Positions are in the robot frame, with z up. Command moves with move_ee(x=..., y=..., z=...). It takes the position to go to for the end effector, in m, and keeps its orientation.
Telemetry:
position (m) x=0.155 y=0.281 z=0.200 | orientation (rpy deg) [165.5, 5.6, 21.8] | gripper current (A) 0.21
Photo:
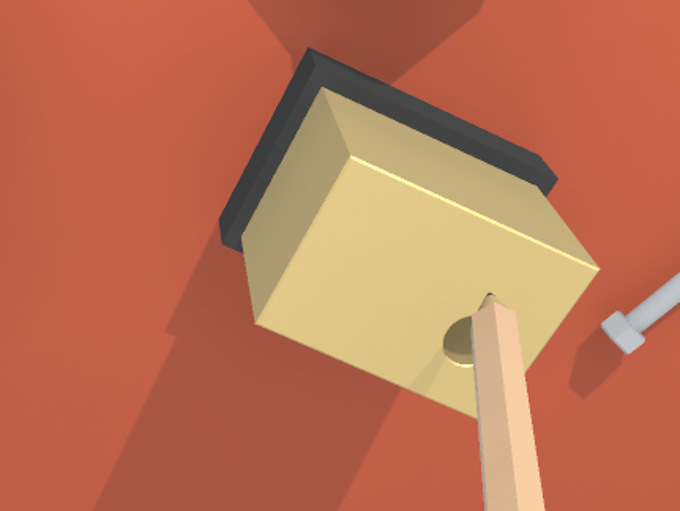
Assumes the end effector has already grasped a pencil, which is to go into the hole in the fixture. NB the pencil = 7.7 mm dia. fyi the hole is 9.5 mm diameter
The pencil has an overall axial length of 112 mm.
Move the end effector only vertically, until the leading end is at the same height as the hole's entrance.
move_ee(x=0.155, y=0.281, z=0.195)
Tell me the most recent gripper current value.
0.21 A
